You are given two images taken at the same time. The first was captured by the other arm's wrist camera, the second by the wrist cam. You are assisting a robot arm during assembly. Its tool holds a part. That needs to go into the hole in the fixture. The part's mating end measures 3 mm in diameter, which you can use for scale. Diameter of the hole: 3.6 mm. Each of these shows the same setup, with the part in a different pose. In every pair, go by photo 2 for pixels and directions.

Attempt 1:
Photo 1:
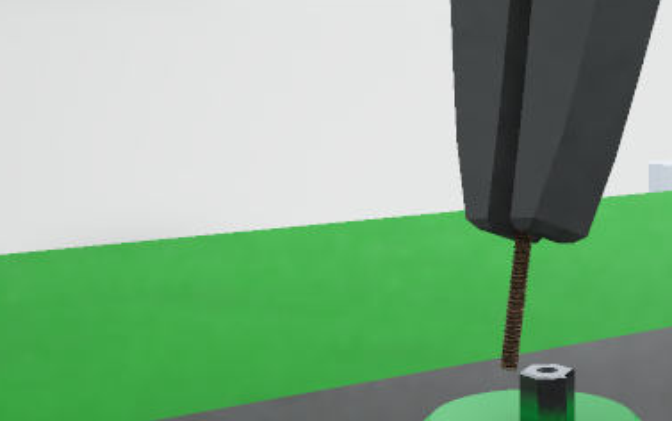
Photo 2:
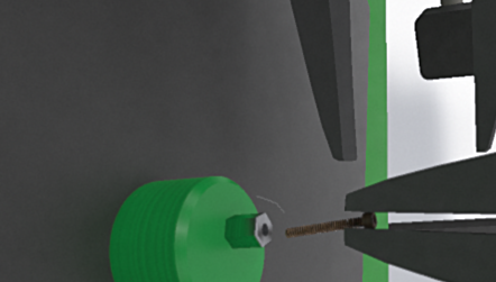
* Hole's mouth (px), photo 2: (265,229)
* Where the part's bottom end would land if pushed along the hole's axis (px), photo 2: (280,233)

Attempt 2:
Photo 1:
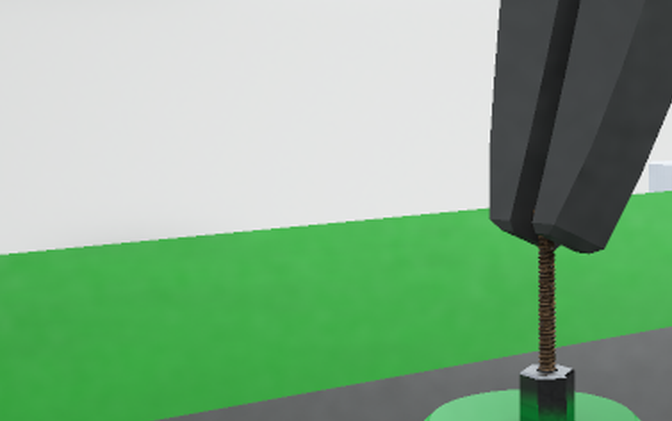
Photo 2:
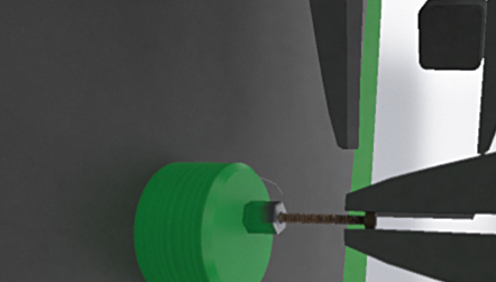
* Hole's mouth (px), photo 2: (281,217)
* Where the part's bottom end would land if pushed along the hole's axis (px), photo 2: (281,217)

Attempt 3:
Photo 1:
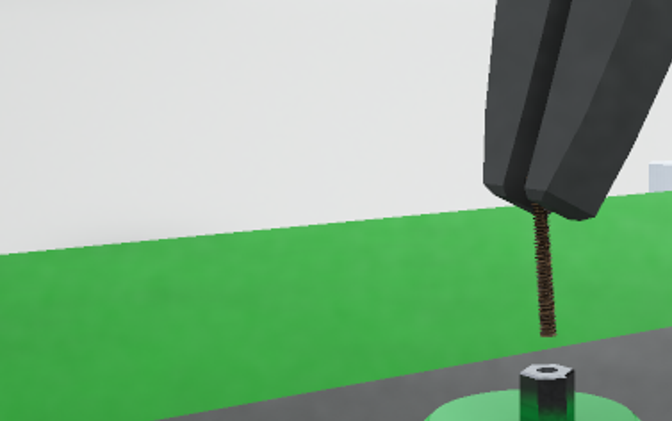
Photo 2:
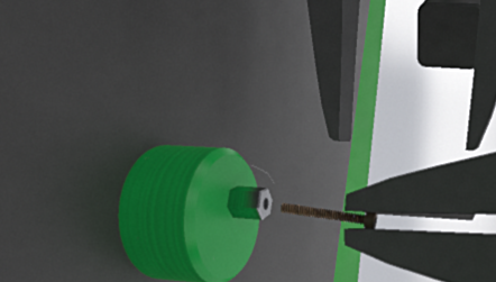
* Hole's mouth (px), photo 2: (265,203)
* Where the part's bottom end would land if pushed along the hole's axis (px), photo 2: (263,206)

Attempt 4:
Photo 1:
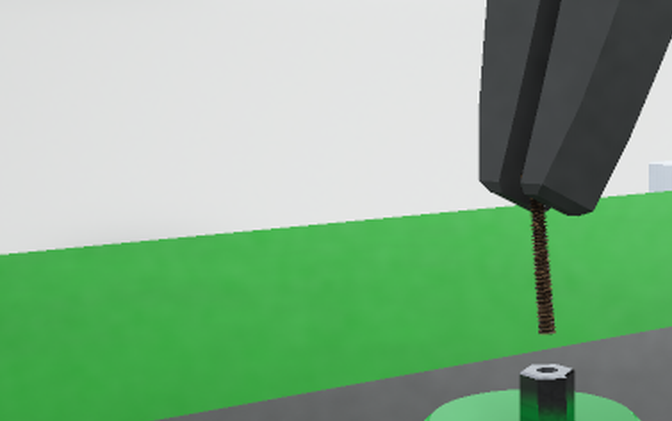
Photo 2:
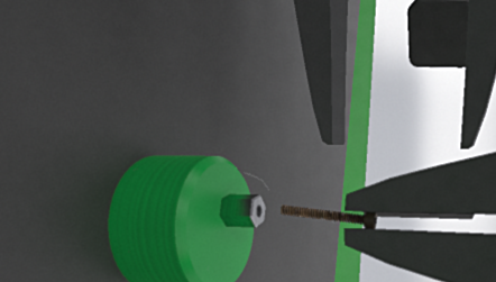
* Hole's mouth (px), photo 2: (259,211)
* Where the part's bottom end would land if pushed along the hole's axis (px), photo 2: (260,209)
